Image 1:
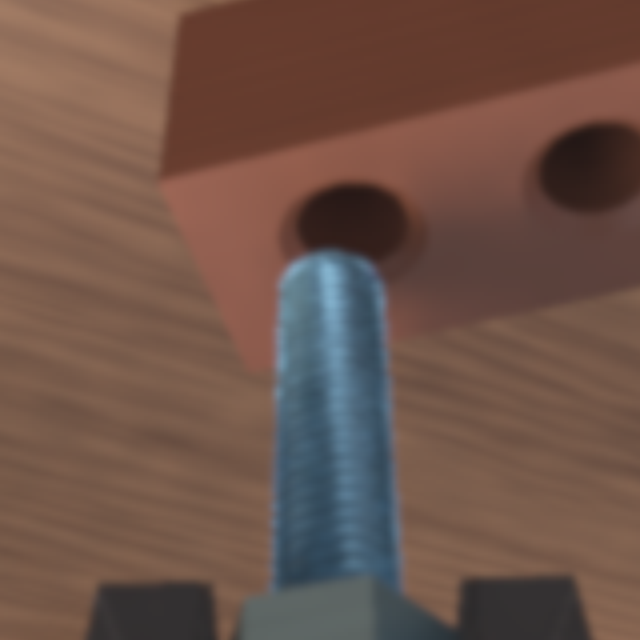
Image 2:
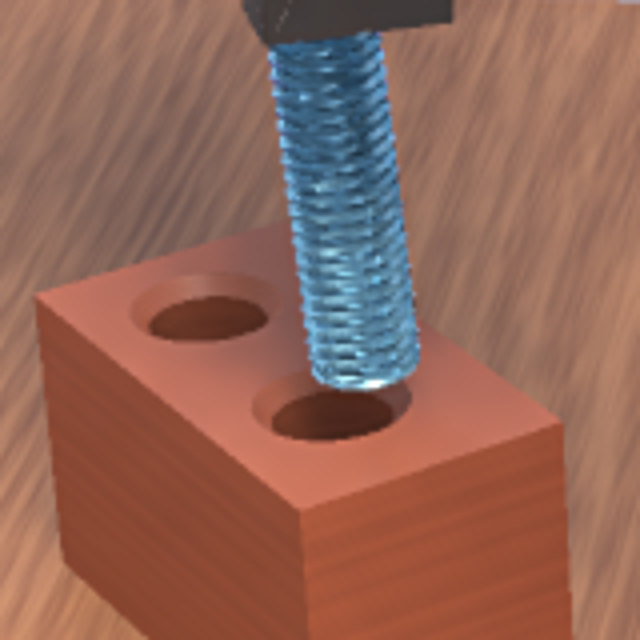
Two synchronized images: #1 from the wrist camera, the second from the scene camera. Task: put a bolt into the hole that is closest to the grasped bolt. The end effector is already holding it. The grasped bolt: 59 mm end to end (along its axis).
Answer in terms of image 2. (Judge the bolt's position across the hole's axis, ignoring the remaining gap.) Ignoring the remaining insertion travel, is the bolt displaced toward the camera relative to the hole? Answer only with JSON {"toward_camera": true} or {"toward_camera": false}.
{"toward_camera": true}
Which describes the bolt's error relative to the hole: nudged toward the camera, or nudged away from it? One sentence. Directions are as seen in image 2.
It's nudged toward the camera.
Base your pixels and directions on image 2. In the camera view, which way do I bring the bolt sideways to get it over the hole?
To the left
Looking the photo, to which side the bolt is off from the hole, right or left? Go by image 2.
Right
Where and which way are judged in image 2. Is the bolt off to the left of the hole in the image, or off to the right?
It's off to the right.
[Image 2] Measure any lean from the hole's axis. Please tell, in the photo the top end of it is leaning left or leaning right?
left
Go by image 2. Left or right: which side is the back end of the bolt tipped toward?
Left
